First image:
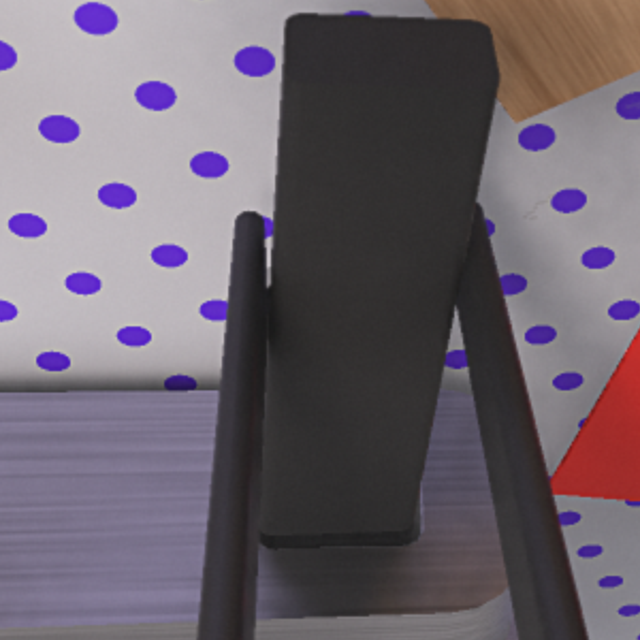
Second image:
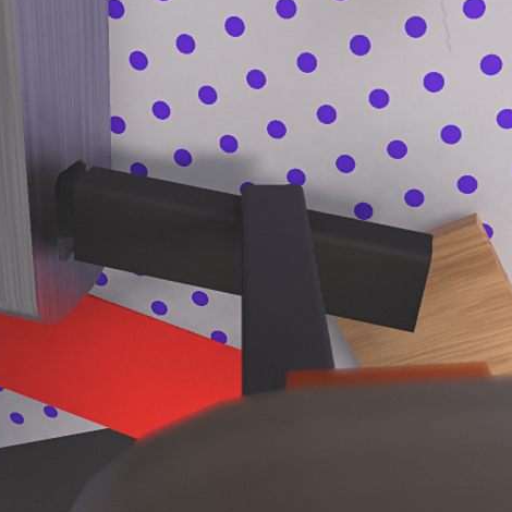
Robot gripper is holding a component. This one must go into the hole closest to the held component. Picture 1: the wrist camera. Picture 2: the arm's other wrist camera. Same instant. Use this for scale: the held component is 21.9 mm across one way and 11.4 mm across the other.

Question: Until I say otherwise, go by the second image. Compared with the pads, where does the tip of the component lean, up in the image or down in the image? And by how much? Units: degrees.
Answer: 5° up

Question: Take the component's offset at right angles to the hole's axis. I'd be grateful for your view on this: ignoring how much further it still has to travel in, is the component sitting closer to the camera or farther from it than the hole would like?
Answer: closer

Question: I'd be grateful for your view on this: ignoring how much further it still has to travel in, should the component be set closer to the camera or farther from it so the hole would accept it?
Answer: farther

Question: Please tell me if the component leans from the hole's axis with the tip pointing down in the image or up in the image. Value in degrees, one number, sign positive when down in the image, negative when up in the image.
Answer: -1

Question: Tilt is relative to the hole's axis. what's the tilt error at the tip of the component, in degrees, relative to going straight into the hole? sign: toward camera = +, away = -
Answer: +3°

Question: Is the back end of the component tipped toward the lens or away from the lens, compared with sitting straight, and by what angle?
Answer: Away from the lens, 3°
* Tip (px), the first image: [336, 496]
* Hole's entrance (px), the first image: [339, 504]
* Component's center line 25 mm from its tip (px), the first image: [349, 389]
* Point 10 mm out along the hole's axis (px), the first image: [341, 466]
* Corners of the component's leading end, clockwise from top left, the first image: [258, 464], [409, 460], [415, 530], [257, 536]
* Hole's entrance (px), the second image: [72, 210]
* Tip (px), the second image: [85, 213]
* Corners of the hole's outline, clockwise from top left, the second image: [55, 177], [84, 156], [87, 239], [60, 265]
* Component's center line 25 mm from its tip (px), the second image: [185, 234]
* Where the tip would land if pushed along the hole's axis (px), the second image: [70, 210]
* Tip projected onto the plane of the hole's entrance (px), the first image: [335, 511]

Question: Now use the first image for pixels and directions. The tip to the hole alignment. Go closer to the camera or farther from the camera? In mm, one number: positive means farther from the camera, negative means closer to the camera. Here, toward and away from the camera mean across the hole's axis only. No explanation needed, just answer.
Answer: 1.1
